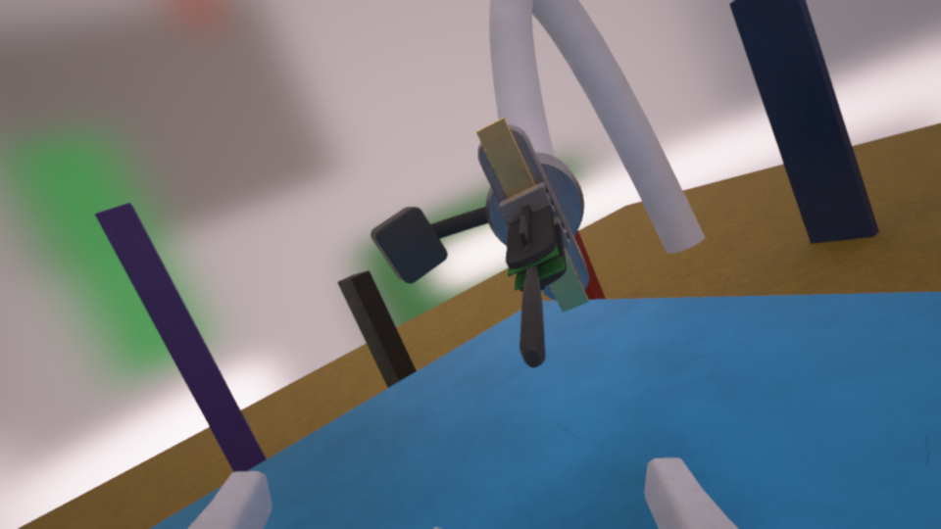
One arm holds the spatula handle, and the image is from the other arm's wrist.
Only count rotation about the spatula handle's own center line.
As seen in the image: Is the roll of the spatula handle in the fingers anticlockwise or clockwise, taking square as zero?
clockwise

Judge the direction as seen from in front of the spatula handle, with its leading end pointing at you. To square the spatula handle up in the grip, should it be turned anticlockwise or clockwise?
anticlockwise

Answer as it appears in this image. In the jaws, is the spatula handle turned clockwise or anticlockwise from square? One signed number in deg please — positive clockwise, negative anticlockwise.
5

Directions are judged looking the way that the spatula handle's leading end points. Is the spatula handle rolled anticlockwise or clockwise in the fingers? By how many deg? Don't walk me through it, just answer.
5° anticlockwise
